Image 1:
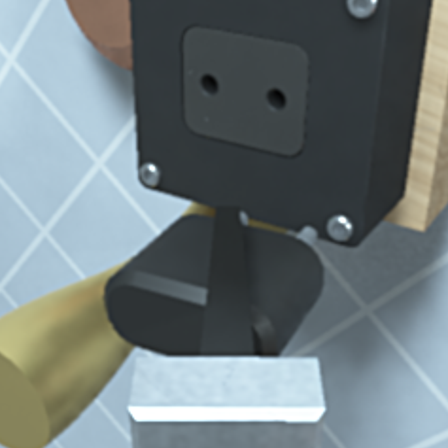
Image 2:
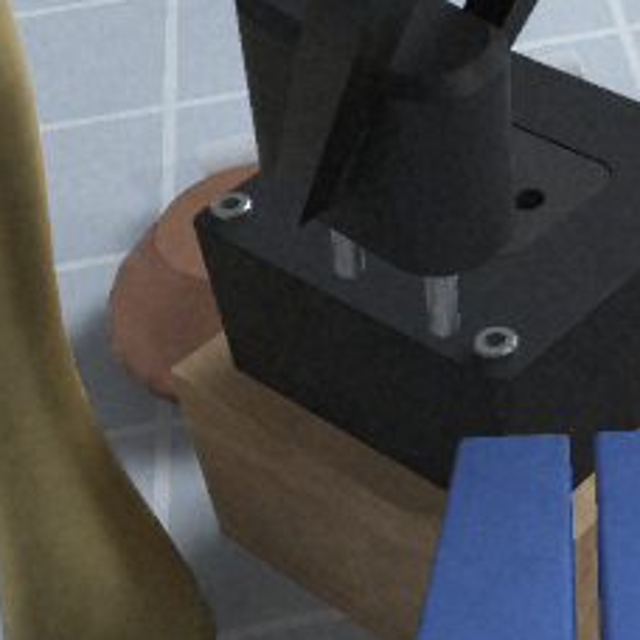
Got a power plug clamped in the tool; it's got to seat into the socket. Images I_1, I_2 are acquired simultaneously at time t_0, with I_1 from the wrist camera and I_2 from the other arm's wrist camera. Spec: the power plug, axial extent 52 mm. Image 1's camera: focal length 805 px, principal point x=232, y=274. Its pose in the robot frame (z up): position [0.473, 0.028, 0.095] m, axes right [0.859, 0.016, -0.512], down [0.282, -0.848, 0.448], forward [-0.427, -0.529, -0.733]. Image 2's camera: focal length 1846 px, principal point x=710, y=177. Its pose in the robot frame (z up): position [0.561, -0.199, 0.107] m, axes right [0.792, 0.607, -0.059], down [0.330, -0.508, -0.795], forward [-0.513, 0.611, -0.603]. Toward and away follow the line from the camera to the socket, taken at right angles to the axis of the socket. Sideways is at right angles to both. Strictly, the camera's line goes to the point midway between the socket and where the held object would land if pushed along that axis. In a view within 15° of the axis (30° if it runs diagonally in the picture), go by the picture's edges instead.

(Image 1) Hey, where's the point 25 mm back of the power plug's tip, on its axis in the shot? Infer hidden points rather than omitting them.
x=234, y=270

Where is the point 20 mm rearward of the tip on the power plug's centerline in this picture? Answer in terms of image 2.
x=386, y=194

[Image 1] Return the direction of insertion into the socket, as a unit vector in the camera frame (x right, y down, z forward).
[0.51, -0.45, 0.73]

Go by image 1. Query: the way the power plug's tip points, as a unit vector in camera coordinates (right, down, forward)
[0.41, -0.46, 0.79]

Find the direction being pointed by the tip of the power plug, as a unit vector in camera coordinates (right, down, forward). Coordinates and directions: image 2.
[-0.04, 0.76, 0.65]

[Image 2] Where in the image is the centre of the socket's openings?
x=484, y=179

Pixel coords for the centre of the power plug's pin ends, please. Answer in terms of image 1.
x=274, y=226

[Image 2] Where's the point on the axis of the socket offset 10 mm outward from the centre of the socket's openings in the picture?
x=475, y=129

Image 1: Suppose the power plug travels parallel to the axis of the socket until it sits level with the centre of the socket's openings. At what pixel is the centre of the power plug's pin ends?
x=281, y=220

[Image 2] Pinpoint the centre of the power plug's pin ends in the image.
x=396, y=298

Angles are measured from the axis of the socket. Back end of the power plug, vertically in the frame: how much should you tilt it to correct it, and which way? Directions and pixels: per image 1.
4°, up

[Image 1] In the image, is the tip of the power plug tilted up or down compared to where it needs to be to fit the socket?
up

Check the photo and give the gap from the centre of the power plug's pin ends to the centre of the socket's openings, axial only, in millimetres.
3.9 mm

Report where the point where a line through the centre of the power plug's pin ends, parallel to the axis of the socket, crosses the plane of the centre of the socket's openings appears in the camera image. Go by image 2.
x=400, y=318

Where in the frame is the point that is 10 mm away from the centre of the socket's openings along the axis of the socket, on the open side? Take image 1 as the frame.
x=220, y=104

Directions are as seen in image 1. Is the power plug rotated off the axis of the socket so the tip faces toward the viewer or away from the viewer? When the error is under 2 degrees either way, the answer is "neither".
away

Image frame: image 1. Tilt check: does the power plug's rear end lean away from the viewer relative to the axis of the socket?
no

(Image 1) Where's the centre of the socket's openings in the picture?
x=241, y=92
